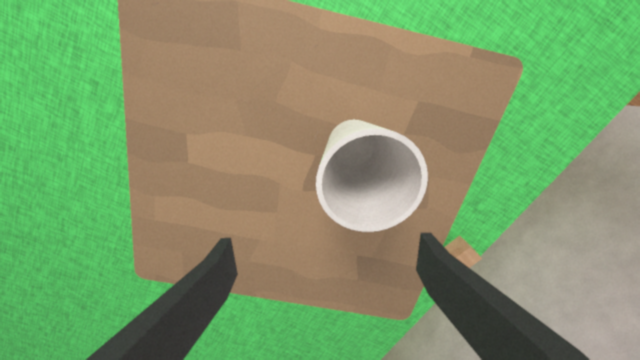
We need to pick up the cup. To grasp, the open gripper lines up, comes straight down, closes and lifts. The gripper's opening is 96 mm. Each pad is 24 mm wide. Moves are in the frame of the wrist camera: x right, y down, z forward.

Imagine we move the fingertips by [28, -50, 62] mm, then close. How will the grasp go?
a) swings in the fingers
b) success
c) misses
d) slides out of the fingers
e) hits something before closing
b

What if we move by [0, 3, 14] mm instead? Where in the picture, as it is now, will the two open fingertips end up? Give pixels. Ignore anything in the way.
[242, 255] and [408, 251]

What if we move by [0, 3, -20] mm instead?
[220, 276] and [434, 271]
